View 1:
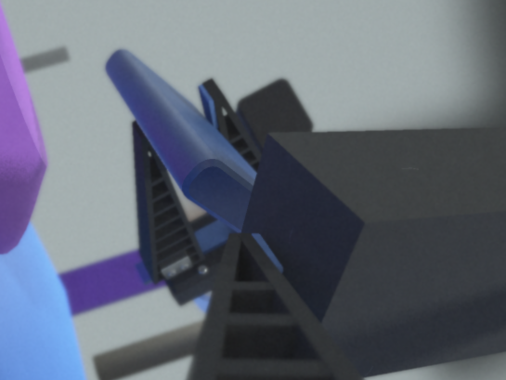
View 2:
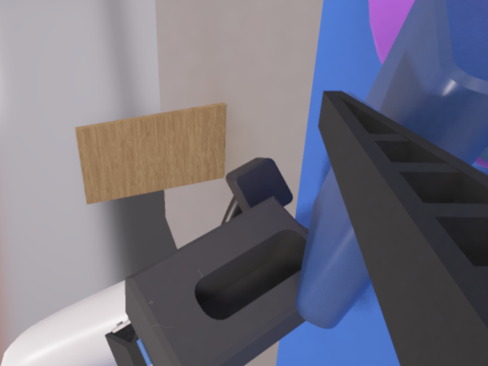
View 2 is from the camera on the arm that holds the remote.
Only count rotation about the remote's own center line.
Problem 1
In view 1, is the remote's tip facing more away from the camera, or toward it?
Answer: Toward
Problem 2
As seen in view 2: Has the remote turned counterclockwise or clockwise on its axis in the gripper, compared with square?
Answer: Clockwise
